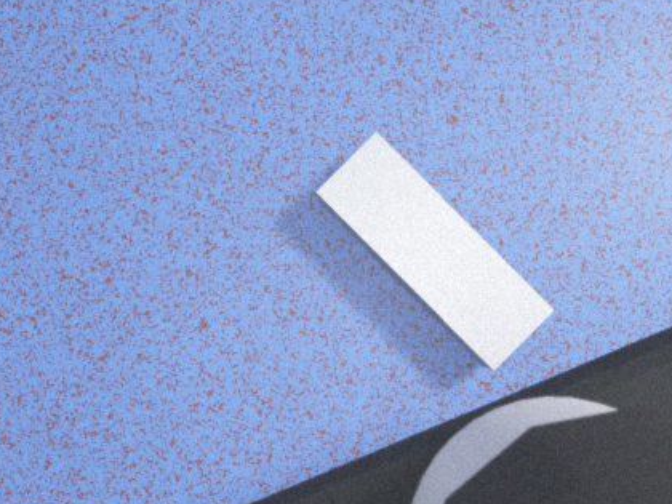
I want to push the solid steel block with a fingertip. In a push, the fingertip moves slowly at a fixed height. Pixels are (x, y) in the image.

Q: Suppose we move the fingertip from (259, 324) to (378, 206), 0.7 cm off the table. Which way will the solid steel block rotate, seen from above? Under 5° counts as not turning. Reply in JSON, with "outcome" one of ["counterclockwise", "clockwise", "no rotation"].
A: {"outcome": "clockwise"}
